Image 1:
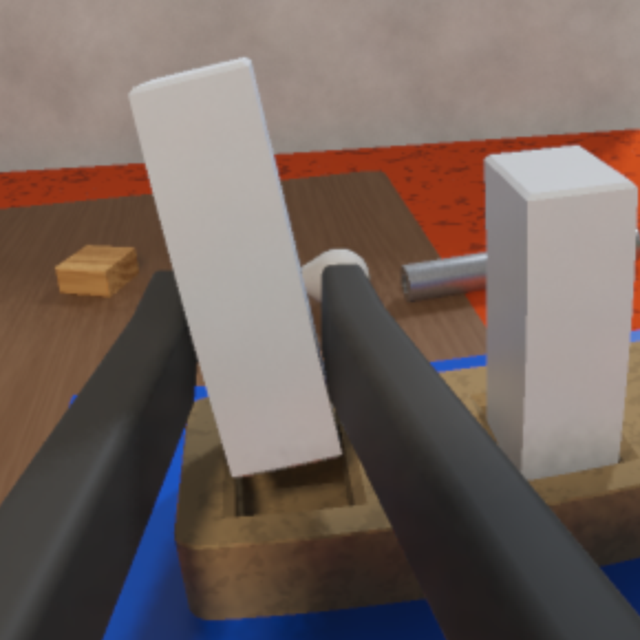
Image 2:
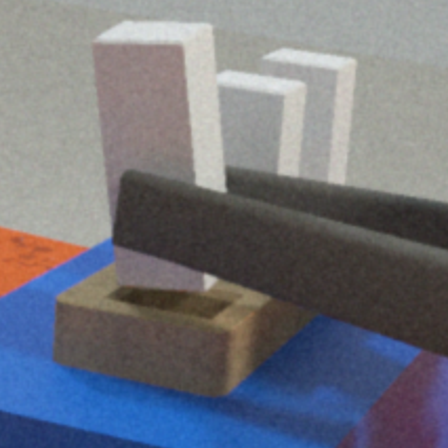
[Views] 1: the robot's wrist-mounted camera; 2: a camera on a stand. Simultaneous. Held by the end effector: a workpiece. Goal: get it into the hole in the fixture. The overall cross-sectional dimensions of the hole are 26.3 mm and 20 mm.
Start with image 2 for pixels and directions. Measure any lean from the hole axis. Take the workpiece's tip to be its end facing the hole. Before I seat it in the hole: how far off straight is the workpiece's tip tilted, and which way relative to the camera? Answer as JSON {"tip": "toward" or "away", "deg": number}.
{"tip": "away", "deg": 5}
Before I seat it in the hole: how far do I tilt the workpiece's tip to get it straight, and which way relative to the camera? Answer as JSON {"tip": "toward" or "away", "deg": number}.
{"tip": "toward", "deg": 5}
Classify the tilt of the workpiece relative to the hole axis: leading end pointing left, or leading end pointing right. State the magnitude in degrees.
9° right
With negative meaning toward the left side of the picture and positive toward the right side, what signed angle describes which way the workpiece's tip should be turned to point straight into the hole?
-9°
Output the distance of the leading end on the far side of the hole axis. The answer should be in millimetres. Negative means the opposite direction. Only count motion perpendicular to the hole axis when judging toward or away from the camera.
-0.3
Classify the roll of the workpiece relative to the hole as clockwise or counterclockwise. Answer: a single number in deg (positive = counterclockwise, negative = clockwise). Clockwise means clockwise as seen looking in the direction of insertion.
0
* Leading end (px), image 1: (286, 437)
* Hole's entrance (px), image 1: (290, 460)
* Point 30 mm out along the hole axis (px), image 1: (274, 311)
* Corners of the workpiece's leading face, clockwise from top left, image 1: (241, 419), (327, 400), (337, 457), (238, 477)
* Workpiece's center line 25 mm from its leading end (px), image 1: (252, 306)
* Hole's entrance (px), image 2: (174, 296)
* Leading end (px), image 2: (175, 277)
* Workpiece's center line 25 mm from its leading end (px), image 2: (166, 185)
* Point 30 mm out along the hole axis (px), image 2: (182, 183)
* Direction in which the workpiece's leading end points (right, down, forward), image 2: [0.07, 0.94, 0.33]
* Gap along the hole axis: 5.2 mm
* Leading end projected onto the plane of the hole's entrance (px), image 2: (173, 296)
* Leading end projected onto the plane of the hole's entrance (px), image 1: (288, 460)
